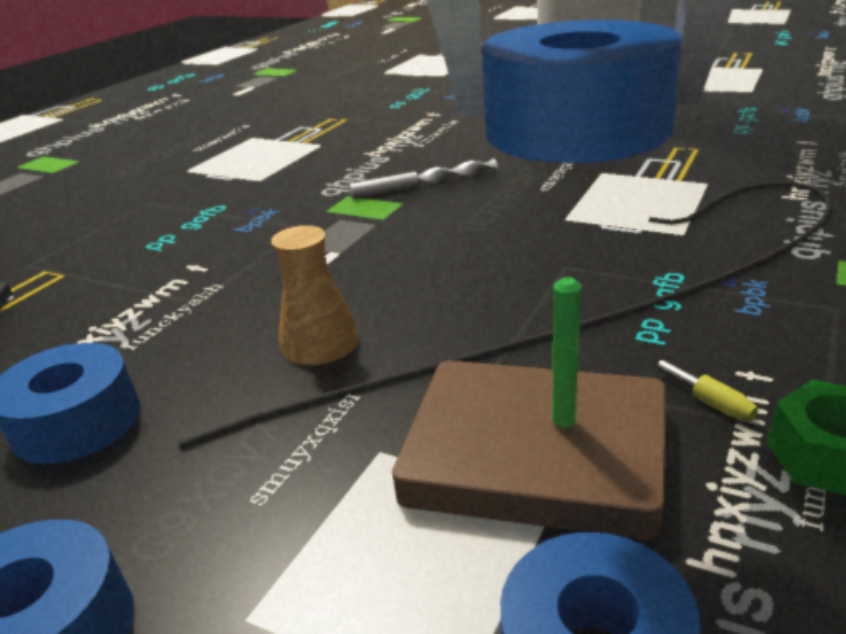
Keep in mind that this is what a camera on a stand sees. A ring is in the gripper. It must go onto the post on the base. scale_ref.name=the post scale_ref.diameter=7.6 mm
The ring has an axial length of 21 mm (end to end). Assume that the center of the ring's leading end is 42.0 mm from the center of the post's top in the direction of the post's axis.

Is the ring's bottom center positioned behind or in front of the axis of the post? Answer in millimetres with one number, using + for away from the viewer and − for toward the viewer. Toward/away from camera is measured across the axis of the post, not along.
-1
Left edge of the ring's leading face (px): (486, 133)
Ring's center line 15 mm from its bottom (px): (579, 66)
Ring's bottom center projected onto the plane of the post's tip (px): (572, 282)

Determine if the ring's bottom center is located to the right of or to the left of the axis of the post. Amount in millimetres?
1 mm right
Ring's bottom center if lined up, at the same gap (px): (571, 130)
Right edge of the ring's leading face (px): (672, 128)
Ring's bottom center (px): (577, 130)
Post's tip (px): (567, 281)
